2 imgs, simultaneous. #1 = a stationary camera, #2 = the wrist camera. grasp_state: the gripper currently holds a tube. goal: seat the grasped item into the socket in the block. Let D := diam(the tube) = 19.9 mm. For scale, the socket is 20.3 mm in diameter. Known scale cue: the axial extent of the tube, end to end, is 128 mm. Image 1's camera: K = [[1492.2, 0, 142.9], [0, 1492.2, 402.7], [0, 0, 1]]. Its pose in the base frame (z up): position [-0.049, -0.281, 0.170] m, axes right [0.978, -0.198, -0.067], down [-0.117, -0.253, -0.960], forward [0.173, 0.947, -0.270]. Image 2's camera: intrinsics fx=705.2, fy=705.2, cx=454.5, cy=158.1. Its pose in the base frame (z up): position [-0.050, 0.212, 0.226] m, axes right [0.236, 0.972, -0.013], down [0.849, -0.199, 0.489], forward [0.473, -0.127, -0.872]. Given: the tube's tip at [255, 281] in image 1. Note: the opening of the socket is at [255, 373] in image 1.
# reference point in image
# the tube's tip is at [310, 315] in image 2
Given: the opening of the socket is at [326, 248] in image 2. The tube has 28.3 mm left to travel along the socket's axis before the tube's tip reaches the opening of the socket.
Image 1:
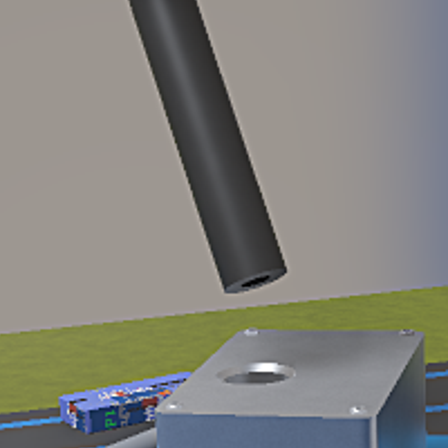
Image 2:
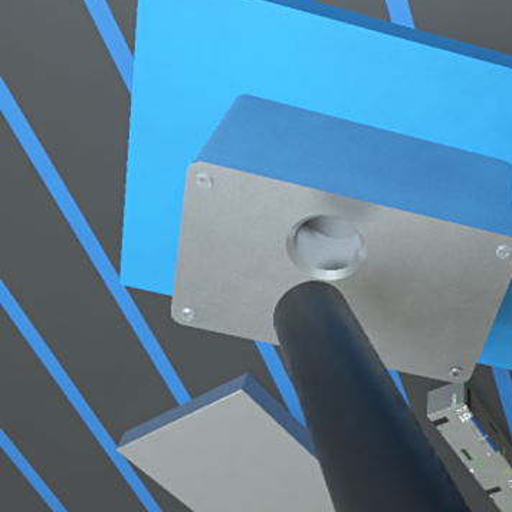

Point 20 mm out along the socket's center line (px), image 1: [252, 309]
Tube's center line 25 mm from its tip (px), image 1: [230, 204]
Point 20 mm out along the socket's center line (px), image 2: [313, 291]
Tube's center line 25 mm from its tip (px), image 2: [331, 359]
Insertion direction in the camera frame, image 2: [0.01, -0.49, 0.87]
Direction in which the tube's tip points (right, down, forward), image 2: [-0.37, -0.21, 0.90]
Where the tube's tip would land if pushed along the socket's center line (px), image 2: [328, 251]
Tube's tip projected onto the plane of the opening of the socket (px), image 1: [260, 373]

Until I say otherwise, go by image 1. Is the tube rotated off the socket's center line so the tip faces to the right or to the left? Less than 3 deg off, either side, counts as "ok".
Right

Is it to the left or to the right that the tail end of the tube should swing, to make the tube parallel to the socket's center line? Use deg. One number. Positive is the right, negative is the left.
+15

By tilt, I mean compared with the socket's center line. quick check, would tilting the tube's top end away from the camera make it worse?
yes

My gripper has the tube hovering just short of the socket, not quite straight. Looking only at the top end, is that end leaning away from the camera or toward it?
Away from the camera.
